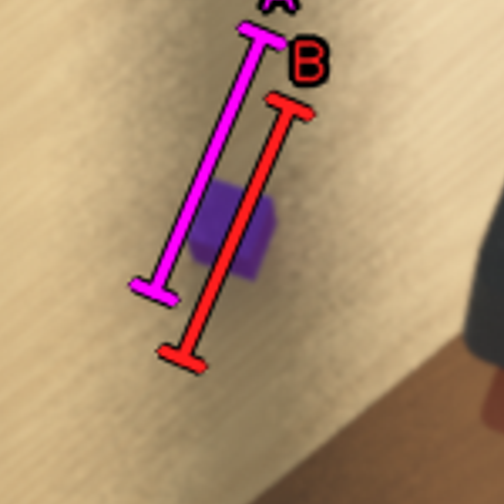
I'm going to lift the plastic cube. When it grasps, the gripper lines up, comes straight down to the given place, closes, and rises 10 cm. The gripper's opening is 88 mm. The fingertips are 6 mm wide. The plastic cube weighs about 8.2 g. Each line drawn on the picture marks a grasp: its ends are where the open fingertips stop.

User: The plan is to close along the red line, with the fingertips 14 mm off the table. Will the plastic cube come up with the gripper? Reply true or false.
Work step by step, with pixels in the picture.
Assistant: Open fingertips: (182, 358) and (289, 106)
Way in: clear.
The fingers overlap it by 7 mm from their tips.
Width at the pads: 20 mm
Once gripped, the pads press on it head-on.
Weight: about 8.2 g
Center of mass: (232, 230), 2 mm horizontally from the middle of where it's gripped
The pads can hold that.
Answer: true
